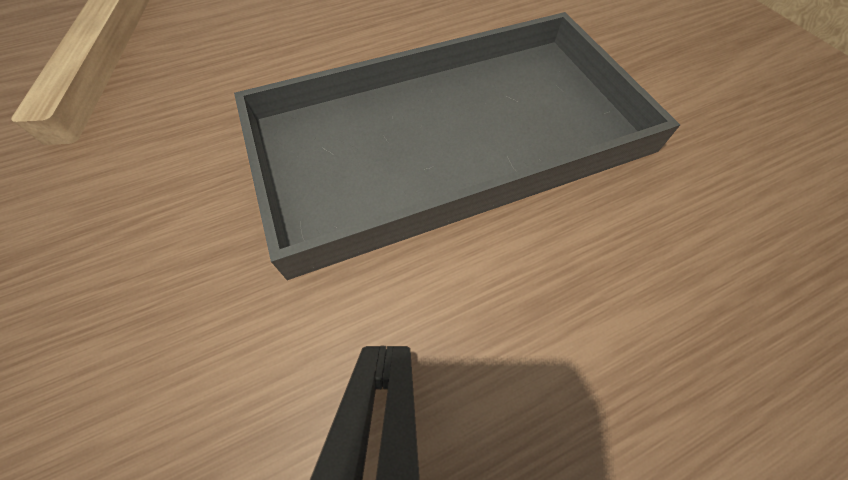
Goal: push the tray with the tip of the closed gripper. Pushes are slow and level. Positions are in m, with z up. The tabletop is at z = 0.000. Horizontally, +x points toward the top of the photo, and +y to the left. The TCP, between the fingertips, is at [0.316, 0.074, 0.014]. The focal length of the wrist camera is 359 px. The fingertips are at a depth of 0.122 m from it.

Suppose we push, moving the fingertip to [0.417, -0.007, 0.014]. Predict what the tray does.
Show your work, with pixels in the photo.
The push goes from [387, 350] to [567, 133].
In the photo, it goes mostly up.
The center of mass is at [449, 129]. Projected to the push's height, it's at [450, 115].
The push's line passes right of the center of mass.
Pushing up, right of the center of mass, turns it counterclockwise.
Answer: It slides, and turns counterclockwise by about 10° (seen from above).
